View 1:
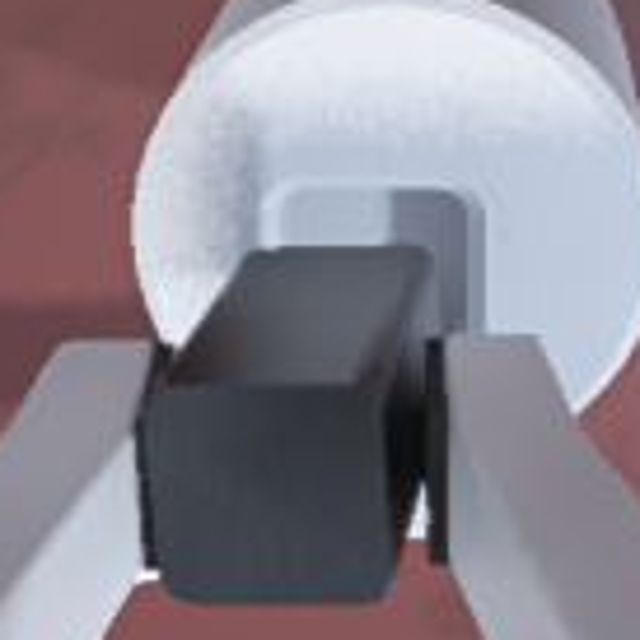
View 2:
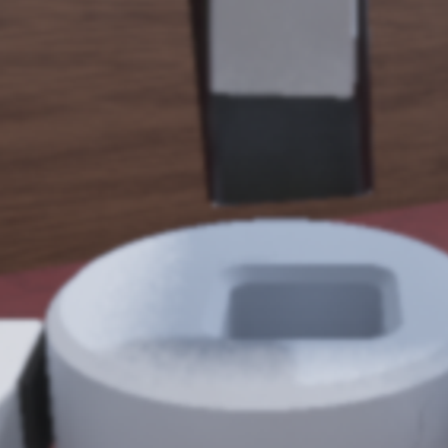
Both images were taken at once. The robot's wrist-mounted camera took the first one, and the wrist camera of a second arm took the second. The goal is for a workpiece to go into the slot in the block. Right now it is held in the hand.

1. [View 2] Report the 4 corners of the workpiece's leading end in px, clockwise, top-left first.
(209, 145), (362, 135), (377, 196), (206, 209)

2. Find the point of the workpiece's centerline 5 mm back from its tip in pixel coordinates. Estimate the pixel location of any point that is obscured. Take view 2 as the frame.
(286, 130)

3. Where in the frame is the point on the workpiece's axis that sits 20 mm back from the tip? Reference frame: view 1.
(301, 426)

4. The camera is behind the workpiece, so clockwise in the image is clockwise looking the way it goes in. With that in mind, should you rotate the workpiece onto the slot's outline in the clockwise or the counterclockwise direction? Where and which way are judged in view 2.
Rotate it in the clockwise direction.

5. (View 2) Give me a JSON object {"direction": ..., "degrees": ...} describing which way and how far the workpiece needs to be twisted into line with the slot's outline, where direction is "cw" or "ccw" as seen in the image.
{"direction": "cw", "degrees": 4}

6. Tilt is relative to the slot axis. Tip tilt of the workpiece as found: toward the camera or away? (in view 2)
As found, the tip is tilted 5° away from the camera.

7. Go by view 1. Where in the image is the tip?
(342, 338)

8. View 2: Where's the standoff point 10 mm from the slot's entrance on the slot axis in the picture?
(303, 223)

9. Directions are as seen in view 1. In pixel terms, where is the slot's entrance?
(372, 282)

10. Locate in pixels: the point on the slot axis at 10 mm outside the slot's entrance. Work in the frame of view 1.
(366, 322)

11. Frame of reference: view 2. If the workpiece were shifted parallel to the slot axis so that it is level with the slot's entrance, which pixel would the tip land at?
(290, 304)

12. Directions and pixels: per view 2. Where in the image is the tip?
(289, 169)

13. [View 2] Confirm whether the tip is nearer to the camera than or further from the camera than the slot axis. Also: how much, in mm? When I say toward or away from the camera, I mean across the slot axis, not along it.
1.6 mm nearer

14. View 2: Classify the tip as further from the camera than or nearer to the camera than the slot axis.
Nearer

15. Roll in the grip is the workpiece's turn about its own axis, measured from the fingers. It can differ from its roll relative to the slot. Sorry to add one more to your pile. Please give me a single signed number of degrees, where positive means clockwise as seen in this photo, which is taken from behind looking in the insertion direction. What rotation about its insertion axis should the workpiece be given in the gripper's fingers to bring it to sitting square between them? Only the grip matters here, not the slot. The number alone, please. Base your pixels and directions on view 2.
4

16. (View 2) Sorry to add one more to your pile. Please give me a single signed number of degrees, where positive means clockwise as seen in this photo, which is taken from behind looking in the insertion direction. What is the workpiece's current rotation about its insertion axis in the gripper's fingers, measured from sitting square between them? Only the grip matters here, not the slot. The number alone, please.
-4

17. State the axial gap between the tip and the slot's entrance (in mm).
17.4

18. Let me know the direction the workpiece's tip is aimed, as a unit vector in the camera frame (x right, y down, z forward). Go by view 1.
[0.11, -0.25, 0.96]

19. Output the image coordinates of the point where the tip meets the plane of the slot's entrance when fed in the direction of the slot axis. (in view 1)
(356, 268)

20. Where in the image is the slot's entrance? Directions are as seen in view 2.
(304, 298)

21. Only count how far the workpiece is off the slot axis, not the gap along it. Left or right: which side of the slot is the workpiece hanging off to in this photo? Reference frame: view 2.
left

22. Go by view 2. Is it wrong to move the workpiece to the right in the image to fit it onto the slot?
No

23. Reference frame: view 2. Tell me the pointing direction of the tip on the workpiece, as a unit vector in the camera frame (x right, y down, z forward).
[0.04, 0.92, 0.40]

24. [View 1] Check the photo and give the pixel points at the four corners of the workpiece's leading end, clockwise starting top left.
(235, 246), (435, 242), (448, 429), (254, 430)
